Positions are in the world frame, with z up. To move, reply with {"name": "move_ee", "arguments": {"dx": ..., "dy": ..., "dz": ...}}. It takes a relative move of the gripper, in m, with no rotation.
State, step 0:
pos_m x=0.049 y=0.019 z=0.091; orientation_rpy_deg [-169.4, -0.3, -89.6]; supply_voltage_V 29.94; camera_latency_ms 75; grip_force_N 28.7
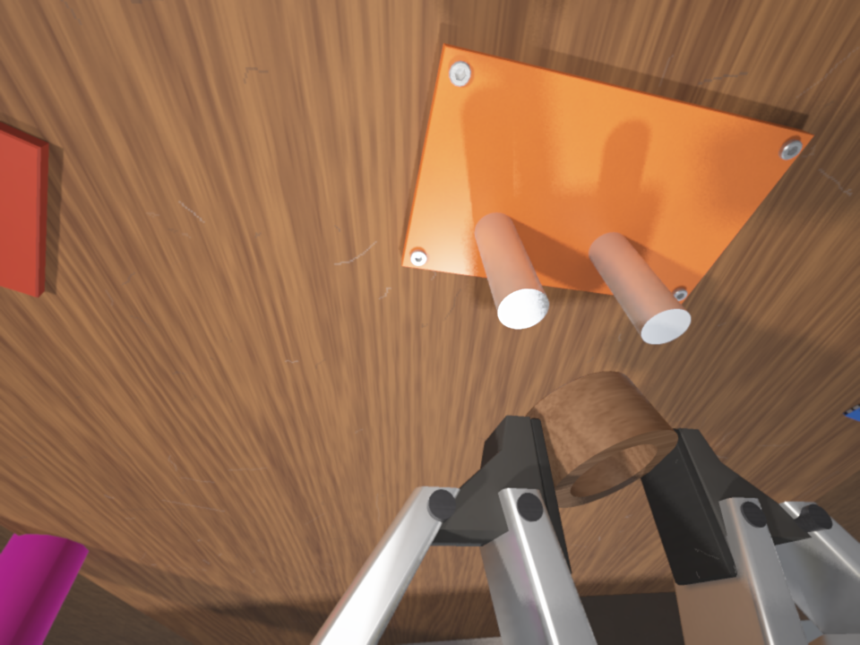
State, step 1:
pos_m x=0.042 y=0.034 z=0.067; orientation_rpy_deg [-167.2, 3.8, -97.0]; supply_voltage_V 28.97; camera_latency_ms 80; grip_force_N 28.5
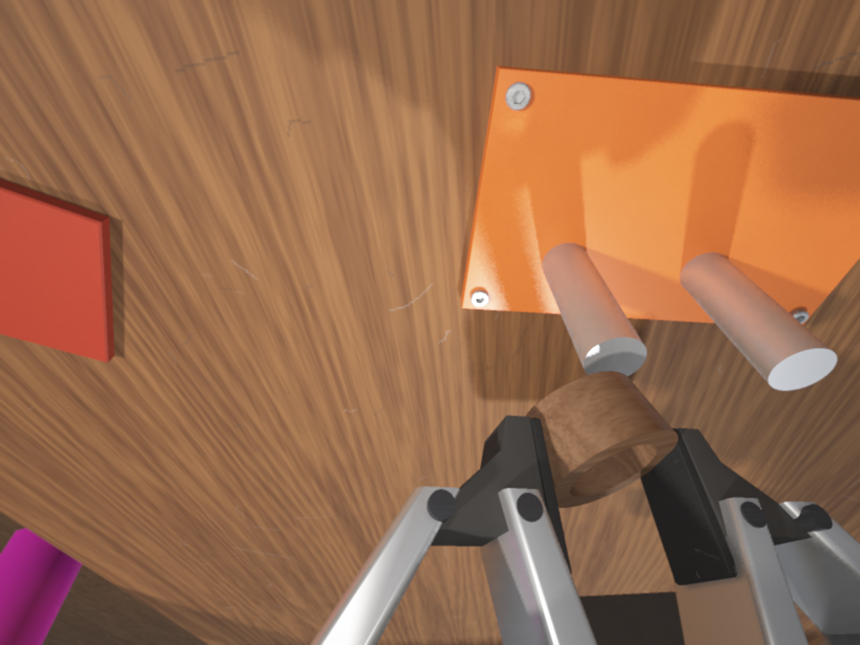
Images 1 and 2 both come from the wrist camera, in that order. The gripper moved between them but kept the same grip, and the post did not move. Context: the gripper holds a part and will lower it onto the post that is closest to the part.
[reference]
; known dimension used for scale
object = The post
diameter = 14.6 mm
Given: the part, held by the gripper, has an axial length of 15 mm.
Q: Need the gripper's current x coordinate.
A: 0.042 m

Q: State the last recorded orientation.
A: [-167.2, 3.8, -97.0]
